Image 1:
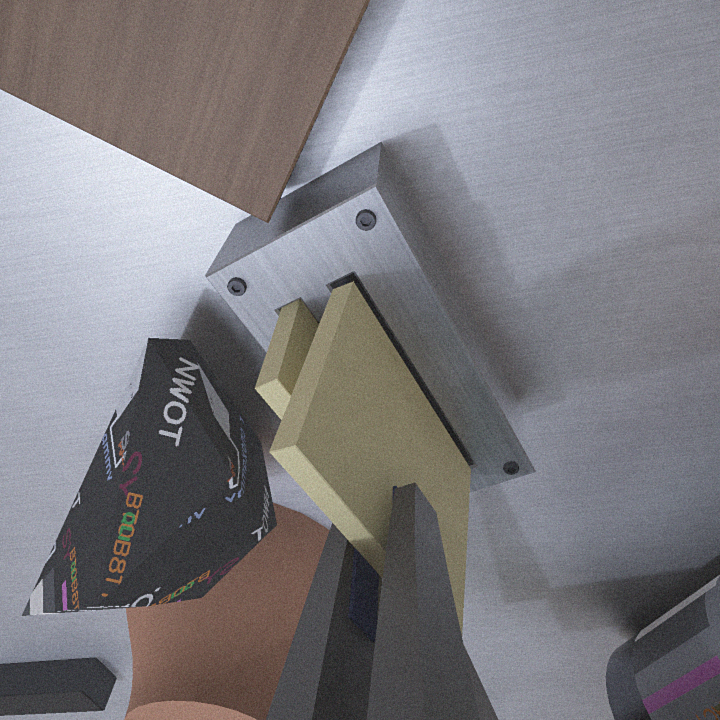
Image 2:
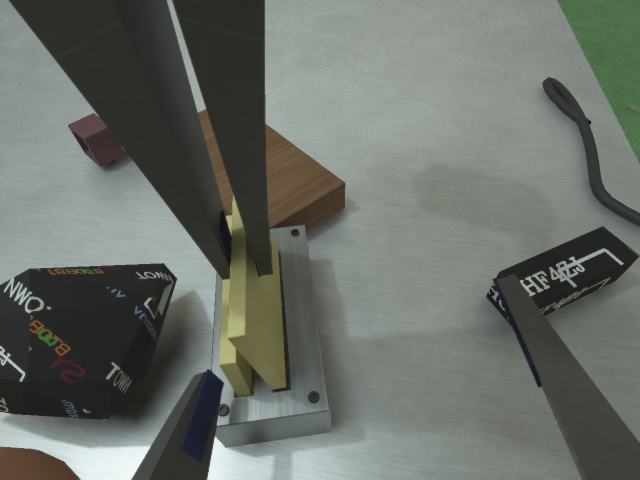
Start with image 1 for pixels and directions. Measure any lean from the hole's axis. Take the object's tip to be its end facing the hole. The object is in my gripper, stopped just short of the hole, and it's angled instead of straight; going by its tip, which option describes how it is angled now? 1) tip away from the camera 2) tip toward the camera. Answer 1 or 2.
2
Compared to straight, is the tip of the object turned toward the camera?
Yes
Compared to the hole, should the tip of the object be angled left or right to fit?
Left.
